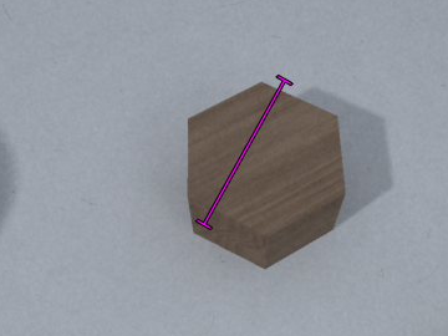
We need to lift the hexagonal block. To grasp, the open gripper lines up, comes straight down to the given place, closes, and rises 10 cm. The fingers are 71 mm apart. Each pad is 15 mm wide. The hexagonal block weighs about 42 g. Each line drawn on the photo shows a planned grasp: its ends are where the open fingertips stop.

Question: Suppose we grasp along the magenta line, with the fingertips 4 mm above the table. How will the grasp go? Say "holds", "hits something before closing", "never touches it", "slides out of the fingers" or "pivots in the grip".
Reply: hits something before closing
